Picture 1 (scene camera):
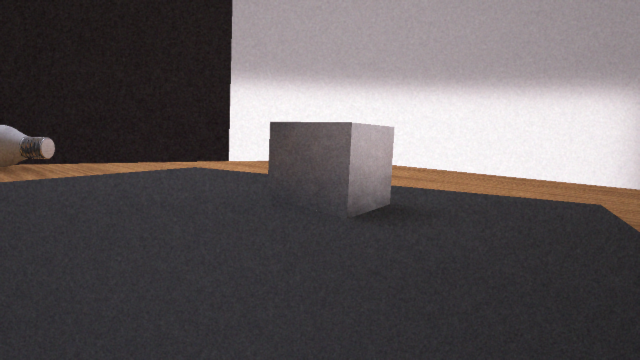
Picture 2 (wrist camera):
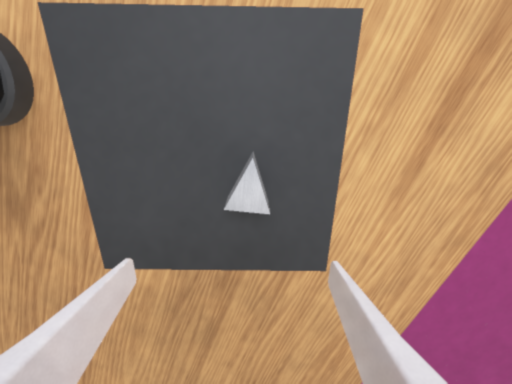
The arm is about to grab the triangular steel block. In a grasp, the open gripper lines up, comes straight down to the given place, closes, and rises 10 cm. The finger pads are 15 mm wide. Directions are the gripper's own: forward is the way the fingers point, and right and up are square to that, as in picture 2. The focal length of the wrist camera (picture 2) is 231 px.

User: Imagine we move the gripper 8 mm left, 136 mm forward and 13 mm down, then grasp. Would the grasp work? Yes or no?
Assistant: Yes

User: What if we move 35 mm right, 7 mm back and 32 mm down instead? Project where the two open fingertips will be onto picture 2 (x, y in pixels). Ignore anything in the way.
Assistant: (207, 331) and (394, 333)

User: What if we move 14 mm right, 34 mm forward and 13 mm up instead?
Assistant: (181, 214) and (337, 216)

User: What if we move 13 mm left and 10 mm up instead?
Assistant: (103, 252) and (304, 255)

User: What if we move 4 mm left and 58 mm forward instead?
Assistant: (168, 216) and (299, 218)

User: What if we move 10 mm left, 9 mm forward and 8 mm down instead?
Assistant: (126, 271) and (304, 273)

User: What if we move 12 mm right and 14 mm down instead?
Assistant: (163, 293) and (350, 295)

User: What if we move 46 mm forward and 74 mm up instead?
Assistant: (153, 108) and (321, 111)
